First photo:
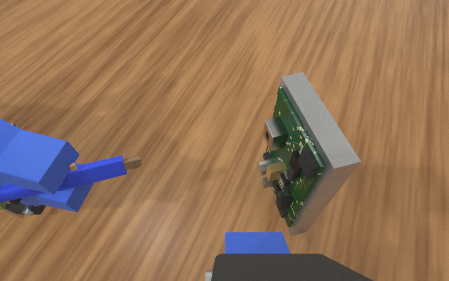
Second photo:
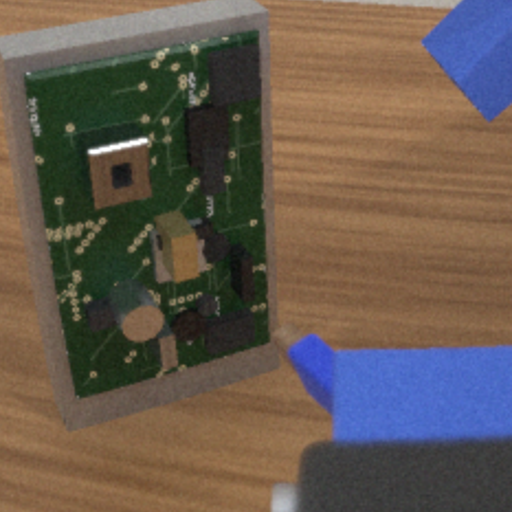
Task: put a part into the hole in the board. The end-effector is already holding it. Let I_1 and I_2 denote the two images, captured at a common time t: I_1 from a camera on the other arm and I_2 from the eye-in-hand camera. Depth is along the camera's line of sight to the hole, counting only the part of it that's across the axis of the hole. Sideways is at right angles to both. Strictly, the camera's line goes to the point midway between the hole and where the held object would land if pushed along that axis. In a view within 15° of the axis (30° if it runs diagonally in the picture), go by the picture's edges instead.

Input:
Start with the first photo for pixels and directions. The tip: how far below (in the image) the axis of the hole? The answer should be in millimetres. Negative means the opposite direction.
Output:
-2

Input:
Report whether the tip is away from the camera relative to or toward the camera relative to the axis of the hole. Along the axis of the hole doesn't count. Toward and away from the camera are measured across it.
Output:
toward

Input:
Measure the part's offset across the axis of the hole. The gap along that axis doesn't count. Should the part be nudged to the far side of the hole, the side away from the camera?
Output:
Yes

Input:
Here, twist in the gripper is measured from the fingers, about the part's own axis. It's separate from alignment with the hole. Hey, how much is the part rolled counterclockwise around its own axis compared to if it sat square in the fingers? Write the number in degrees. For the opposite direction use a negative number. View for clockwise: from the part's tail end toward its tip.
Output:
18

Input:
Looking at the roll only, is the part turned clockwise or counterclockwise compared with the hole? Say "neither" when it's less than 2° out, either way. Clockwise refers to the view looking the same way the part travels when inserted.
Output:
counterclockwise

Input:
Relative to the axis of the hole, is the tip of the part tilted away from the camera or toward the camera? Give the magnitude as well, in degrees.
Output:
5° away

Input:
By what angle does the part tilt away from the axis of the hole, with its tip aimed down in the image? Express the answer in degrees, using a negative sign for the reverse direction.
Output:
0
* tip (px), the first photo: x=140, y=160
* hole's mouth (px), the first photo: x=267, y=135
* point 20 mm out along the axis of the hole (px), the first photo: x=224, y=146
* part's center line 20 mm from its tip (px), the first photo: x=88, y=173
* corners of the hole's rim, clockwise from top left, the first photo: x=266, y=130, x=269, y=136, x=268, y=141, x=265, y=135
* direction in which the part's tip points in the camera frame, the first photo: [0.95, -0.23, 0.23]
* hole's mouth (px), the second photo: x=121, y=175
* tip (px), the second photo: x=282, y=336
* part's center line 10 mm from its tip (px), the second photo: x=329, y=380
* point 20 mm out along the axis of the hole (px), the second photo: x=164, y=237
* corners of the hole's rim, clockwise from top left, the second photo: x=110, y=166, x=130, y=161, x=132, y=185, x=113, y=189
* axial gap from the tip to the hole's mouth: 56 mm
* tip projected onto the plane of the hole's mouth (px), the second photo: x=128, y=137
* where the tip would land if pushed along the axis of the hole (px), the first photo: x=270, y=130

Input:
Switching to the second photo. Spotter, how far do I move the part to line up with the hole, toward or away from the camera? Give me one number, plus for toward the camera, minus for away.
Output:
-5 mm

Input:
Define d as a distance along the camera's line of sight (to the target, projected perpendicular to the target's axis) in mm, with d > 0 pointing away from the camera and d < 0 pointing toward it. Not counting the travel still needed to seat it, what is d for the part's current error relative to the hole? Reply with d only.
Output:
-5
